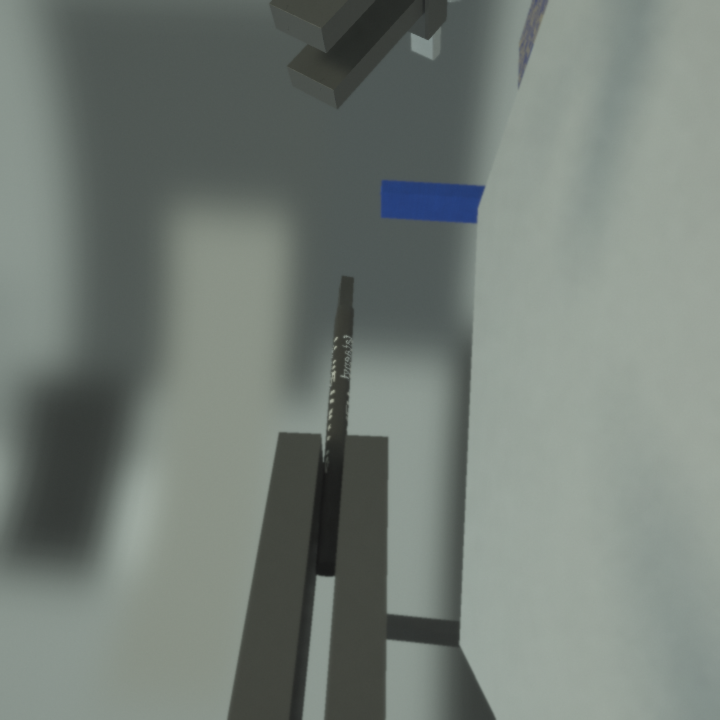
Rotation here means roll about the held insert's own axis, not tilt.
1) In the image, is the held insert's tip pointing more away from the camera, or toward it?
away

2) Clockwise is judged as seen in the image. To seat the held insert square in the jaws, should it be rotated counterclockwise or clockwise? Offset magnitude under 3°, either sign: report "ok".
counterclockwise
